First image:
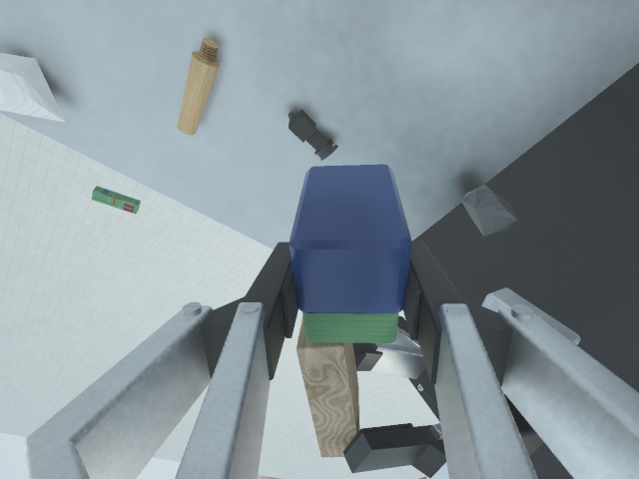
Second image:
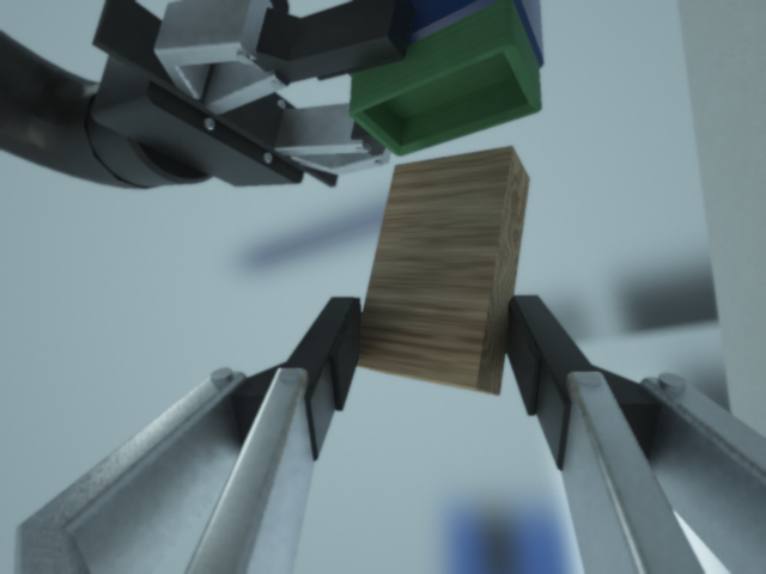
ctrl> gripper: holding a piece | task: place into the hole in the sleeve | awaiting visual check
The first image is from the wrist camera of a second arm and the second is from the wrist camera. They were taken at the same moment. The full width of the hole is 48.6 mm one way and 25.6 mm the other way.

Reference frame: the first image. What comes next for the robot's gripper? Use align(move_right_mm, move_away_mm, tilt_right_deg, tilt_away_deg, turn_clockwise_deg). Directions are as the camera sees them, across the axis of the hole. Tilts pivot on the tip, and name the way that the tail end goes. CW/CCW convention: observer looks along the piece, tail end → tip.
align(12.2, -1.2, -5, 8, 0)

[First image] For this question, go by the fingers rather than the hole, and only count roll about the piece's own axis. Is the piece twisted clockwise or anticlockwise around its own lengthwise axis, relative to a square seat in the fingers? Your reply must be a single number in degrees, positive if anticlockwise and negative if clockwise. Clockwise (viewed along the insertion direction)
+27
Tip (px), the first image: (323, 313)
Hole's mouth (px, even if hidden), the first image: (349, 289)
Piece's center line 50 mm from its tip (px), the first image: (336, 390)
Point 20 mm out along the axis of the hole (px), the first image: (350, 321)
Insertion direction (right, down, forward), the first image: [-0.06, -0.82, -0.56]
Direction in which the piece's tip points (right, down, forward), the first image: [-0.15, -0.89, -0.43]
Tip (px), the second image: (460, 170)
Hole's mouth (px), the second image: (443, 112)
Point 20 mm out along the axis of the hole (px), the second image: (443, 166)
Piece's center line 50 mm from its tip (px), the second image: (435, 310)
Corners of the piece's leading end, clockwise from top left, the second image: (396, 164), (512, 145), (528, 176), (421, 189)
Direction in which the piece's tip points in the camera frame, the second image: [0.20, -0.95, 0.22]
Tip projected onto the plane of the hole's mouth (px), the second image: (460, 130)
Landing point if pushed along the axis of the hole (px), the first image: (321, 288)
